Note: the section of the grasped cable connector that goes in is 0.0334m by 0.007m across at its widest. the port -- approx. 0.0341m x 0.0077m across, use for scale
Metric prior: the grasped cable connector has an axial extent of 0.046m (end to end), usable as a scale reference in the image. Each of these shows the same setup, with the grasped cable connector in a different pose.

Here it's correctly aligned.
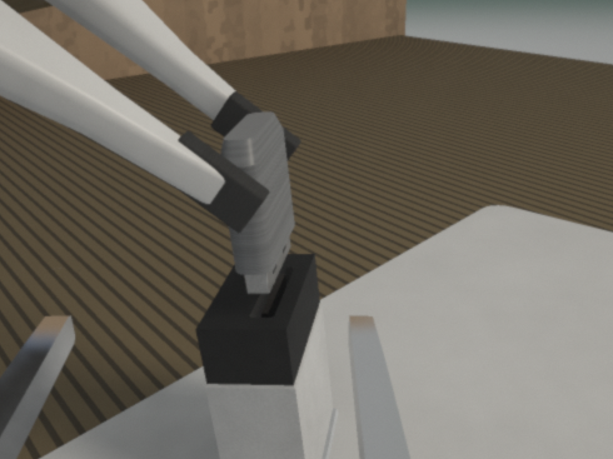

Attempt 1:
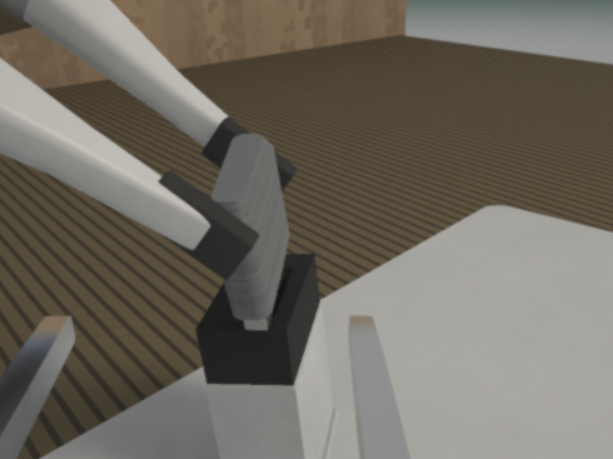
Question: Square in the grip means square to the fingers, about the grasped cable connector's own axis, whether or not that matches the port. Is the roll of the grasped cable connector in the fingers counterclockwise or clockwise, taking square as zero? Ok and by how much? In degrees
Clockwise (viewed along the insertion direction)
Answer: 0°
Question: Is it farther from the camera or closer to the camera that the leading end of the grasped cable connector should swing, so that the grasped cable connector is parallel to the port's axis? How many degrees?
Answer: closer, 17°
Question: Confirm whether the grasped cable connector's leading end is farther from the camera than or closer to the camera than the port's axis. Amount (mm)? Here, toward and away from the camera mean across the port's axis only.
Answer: closer, 8.7 mm
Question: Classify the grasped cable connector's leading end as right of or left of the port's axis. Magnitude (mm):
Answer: left, 2.0 mm
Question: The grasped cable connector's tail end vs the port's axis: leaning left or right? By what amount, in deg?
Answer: left, 3°
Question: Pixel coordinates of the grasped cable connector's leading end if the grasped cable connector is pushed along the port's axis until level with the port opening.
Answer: (268, 304)

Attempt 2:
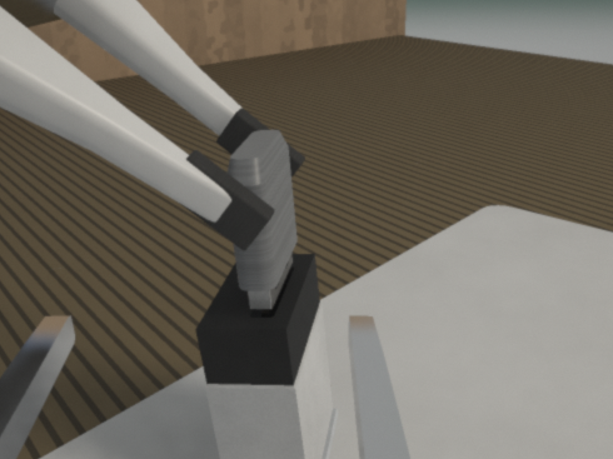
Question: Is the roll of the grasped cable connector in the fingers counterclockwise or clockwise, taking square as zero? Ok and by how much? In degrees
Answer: 0°
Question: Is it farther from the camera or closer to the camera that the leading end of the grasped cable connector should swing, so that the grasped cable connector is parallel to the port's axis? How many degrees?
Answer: 0°
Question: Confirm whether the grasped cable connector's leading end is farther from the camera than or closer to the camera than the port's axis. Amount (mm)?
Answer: 0.0 mm
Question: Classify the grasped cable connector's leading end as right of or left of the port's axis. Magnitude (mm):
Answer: 0.0 mm
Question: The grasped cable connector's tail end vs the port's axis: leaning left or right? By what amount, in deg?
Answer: right, 1°
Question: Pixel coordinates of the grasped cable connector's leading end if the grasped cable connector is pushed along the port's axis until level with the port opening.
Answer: (273, 290)

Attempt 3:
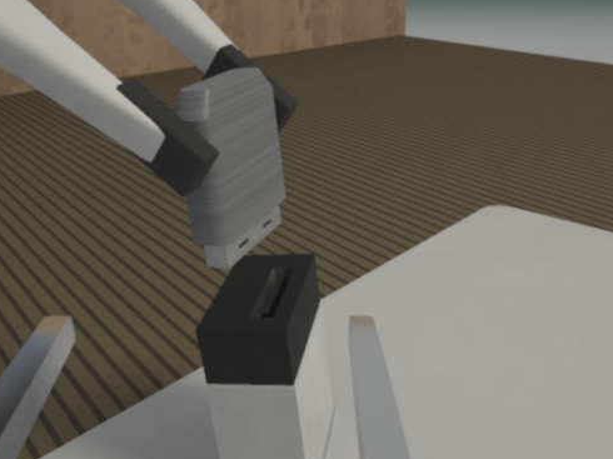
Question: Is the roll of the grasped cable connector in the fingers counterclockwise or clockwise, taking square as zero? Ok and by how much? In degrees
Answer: 0°
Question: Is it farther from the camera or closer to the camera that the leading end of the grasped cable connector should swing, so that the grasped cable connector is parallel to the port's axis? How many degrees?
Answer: farther, 1°
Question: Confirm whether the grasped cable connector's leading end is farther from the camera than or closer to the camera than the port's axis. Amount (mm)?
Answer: closer, 15.6 mm
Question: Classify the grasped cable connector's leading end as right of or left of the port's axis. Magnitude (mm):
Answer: left, 6.0 mm
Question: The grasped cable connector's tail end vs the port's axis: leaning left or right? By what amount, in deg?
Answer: 0°
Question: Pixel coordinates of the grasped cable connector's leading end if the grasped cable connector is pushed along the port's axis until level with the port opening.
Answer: (258, 316)

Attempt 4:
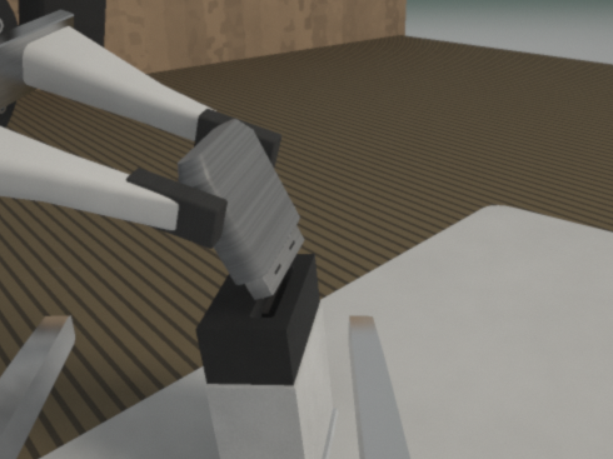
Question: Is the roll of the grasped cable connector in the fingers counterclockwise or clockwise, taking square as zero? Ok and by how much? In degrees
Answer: 0°
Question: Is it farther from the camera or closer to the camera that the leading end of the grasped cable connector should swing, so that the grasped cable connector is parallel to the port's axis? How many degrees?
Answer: farther, 3°
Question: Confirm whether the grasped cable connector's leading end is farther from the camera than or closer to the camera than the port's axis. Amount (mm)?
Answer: closer, 0.7 mm
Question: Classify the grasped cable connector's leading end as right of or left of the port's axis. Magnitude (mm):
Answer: right, 3.4 mm
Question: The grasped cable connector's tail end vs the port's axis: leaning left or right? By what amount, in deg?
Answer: left, 20°
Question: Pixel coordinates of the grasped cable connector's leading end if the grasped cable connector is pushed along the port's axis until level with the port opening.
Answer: (283, 290)

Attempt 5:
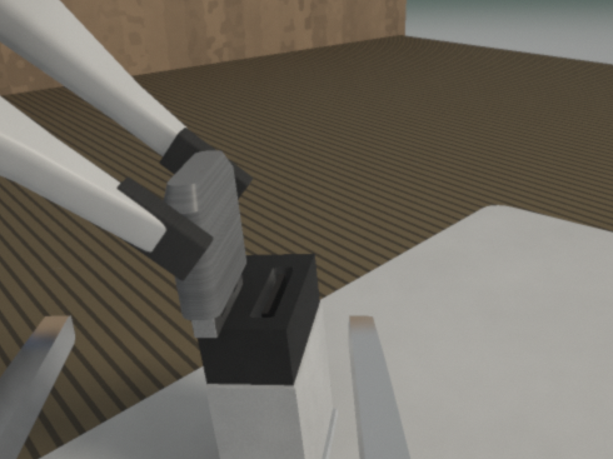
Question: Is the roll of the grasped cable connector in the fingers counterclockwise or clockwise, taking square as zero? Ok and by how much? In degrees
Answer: 0°
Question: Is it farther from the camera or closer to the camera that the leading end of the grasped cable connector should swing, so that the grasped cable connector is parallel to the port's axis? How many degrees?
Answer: closer, 1°
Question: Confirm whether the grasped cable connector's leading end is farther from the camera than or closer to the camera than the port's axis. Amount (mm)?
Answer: closer, 7.3 mm
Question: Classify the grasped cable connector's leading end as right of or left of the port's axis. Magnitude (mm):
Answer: left, 17.5 mm
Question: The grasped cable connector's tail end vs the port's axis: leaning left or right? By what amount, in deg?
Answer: right, 1°
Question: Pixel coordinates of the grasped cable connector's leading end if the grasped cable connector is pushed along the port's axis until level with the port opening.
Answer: (220, 310)

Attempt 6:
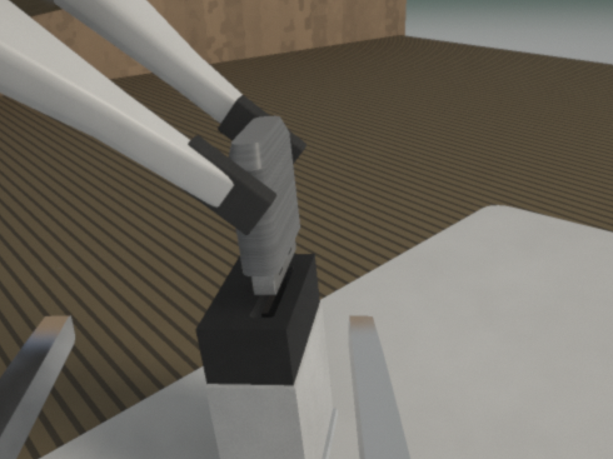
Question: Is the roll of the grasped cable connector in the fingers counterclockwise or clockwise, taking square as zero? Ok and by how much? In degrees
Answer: 0°
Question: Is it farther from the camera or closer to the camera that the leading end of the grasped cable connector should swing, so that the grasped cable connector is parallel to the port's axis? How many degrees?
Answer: 0°
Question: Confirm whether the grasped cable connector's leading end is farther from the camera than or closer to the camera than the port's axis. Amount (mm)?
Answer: farther, 2.5 mm
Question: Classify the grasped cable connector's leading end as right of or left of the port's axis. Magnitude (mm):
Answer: right, 1.8 mm
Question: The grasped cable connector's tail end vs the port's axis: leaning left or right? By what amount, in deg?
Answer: 0°
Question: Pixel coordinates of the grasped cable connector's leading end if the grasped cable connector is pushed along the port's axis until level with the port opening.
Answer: (278, 286)

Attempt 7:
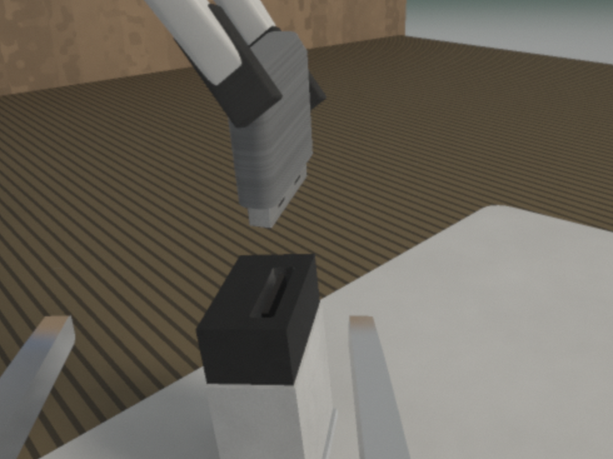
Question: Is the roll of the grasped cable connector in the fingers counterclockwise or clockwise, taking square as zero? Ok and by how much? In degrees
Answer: clockwise, 4°
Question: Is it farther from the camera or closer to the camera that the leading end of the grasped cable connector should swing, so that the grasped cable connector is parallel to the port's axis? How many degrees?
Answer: closer, 9°
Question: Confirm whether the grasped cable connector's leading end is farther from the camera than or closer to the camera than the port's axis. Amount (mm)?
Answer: farther, 2.3 mm
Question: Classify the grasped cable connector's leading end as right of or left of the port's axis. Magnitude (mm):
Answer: right, 5.8 mm
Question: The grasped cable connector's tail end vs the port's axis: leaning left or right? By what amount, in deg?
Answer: right, 2°
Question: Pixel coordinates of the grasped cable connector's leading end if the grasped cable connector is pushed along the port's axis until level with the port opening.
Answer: (290, 285)
